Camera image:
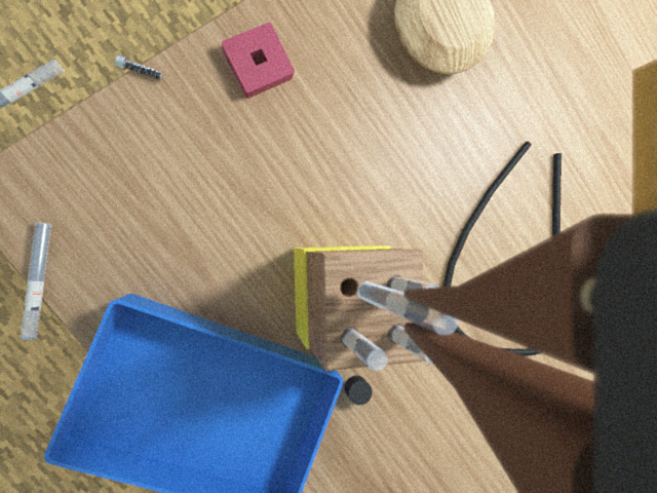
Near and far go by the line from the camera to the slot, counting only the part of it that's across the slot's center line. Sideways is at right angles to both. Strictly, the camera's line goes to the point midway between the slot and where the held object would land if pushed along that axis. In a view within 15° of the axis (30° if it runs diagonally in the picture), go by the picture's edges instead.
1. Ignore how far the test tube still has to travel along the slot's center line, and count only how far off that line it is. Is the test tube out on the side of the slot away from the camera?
Yes
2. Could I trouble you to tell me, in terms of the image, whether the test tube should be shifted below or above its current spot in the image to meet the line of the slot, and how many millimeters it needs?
Below, 2 mm
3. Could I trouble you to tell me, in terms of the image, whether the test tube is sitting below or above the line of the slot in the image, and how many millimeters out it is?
Above, 2 mm
